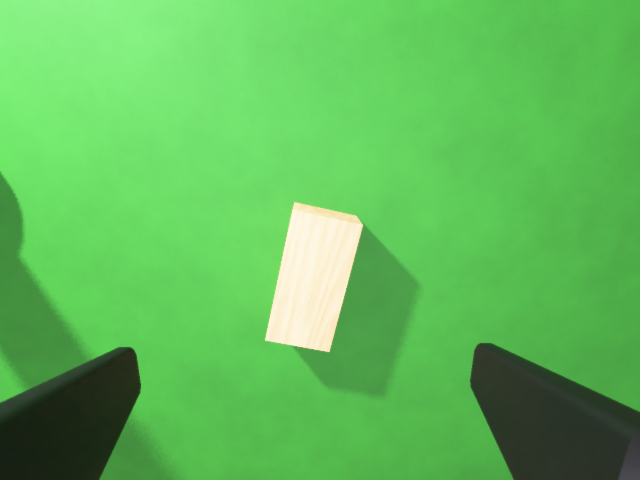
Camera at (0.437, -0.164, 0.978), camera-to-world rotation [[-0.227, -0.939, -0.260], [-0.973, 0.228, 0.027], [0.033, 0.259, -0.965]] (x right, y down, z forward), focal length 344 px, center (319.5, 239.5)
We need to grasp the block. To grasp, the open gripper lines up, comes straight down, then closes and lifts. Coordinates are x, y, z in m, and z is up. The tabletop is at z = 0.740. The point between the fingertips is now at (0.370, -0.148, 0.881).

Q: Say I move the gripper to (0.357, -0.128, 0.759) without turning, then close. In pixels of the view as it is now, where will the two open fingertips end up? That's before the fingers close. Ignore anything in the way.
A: (203, 279) and (363, 278)

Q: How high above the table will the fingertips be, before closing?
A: 0.019 m

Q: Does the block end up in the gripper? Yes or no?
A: Yes
